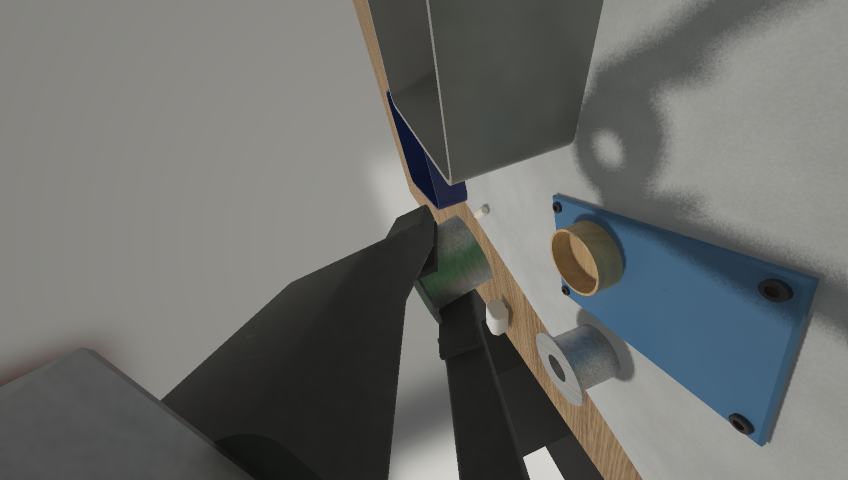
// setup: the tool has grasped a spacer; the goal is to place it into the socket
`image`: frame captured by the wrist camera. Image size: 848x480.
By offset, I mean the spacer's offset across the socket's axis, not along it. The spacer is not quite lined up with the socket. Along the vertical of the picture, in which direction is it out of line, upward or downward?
Upward
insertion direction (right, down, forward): [0.93, -0.34, 0.13]
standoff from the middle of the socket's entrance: 46.9 mm
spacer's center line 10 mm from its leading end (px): [453, 257]
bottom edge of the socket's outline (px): [586, 293]
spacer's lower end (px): [472, 246]
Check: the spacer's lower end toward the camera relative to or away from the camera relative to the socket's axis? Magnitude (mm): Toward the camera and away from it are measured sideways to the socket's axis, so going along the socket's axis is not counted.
12.6 mm toward
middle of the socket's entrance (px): [571, 262]
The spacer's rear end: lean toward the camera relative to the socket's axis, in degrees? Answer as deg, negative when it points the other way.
-5.4
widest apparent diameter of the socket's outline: 68 px
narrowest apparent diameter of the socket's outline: 34 px
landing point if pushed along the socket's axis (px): [564, 212]
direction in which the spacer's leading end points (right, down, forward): [0.87, -0.50, 0.06]
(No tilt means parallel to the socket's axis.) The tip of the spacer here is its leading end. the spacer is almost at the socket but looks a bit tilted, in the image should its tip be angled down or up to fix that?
its tip should be angled down.
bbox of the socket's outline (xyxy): [551, 231, 596, 293]
